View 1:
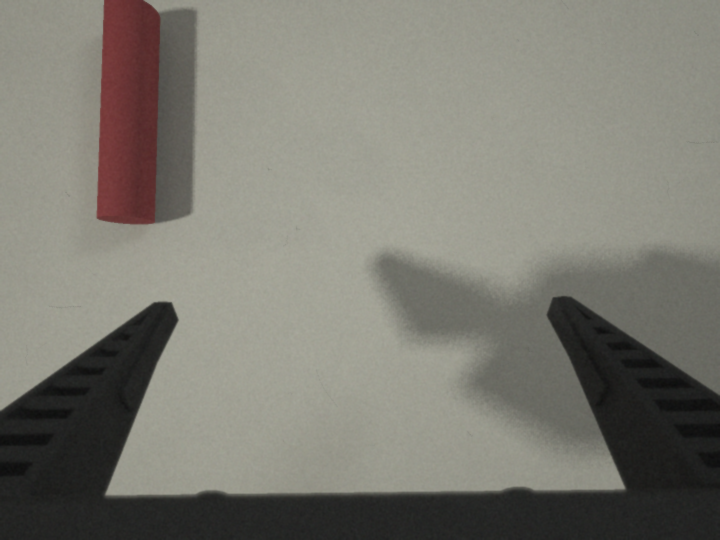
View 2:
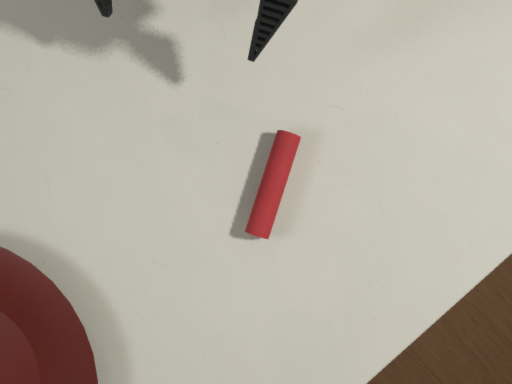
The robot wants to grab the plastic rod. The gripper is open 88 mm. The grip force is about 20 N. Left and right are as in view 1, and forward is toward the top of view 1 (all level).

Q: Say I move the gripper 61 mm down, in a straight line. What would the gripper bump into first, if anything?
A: The table
